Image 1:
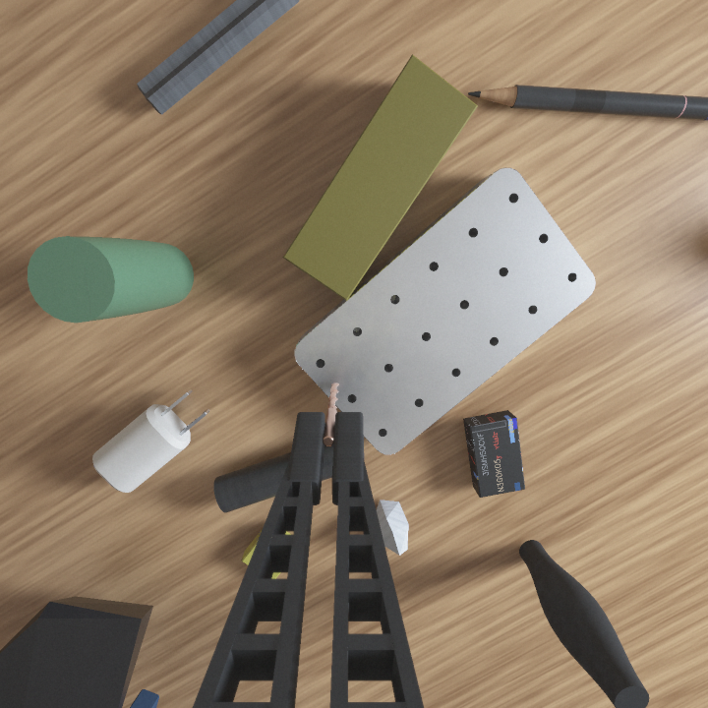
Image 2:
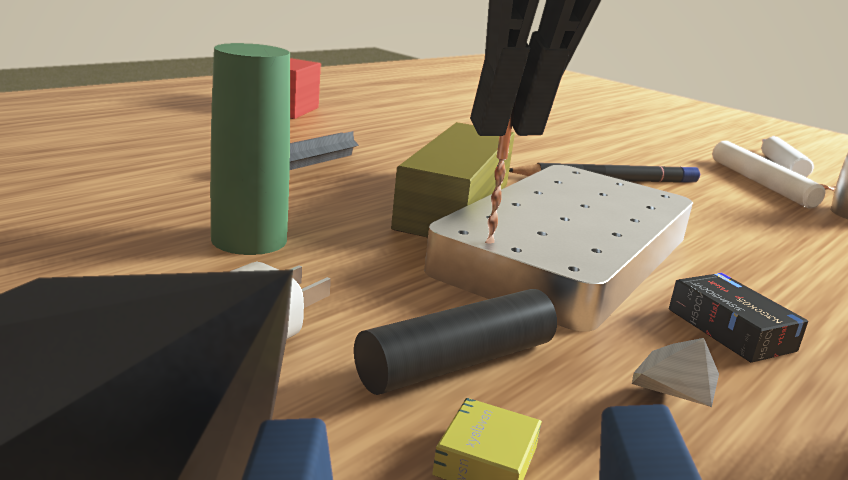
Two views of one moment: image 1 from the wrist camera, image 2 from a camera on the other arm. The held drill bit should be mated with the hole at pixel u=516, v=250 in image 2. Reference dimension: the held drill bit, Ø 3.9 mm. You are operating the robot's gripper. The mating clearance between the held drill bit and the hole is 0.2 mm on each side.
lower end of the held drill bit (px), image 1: [335, 384]
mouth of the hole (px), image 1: [352, 398]
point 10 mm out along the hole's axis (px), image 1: [352, 405]
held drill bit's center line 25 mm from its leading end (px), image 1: [332, 404]
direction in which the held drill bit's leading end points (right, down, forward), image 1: [0.00, -0.26, 0.97]
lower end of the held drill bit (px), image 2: [489, 242]
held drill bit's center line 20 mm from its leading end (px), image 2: [496, 192]
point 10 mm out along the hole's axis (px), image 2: [520, 224]
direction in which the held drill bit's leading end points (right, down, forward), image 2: [-0.09, 0.89, 0.45]
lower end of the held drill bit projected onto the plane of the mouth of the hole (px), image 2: [489, 242]
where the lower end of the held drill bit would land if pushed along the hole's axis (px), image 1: [335, 384]

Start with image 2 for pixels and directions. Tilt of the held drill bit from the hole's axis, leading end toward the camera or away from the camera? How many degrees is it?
4.2 degrees away

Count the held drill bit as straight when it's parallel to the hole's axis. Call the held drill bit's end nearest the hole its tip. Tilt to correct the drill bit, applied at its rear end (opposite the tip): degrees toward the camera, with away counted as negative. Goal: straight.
-4.2°

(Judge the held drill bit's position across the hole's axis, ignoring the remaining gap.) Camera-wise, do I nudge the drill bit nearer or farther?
nearer

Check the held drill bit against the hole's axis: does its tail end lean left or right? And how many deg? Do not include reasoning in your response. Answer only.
0.2 degrees left

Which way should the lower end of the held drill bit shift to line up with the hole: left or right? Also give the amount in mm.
10 mm right

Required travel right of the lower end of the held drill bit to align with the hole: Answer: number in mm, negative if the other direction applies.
10
